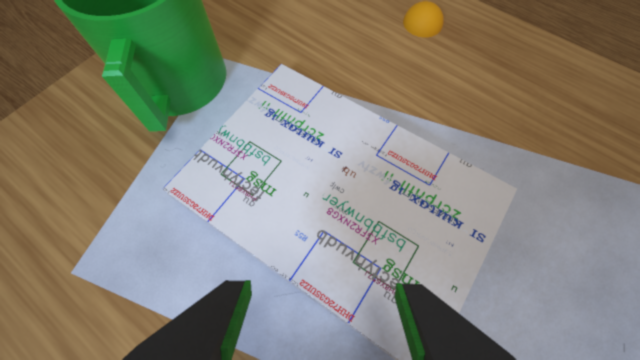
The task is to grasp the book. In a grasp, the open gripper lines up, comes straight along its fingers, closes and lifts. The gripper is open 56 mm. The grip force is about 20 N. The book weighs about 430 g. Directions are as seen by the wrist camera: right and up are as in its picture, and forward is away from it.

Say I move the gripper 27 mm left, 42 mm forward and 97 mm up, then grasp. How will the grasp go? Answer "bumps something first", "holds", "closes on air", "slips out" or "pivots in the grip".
closes on air
